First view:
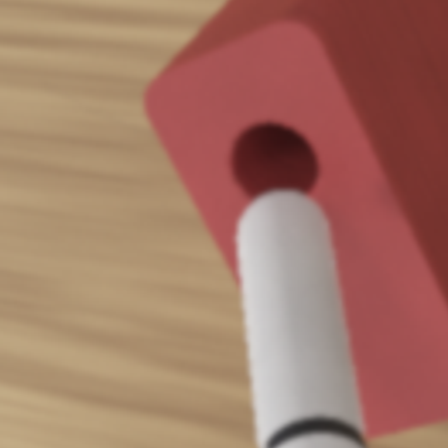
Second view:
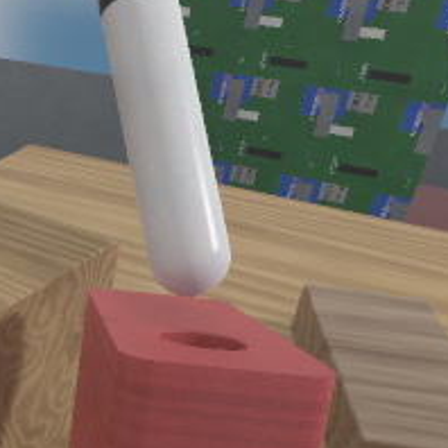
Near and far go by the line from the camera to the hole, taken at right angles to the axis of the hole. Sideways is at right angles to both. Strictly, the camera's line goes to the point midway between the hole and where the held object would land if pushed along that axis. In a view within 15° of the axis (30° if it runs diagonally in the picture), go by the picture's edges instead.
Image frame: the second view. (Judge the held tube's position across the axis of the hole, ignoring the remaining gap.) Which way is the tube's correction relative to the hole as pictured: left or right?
Right
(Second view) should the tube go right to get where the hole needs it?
yes
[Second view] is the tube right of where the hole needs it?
no
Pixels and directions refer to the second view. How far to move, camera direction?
4.4 mm toward the camera.
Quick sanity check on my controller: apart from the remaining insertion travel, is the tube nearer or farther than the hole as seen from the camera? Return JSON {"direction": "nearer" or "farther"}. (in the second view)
{"direction": "farther"}
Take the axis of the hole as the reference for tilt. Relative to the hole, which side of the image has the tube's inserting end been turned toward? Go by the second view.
Right
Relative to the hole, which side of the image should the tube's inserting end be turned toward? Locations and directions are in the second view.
Left
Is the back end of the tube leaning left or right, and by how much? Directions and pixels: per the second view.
Left, 19°
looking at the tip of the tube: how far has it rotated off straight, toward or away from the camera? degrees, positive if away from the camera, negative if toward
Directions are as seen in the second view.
-14°
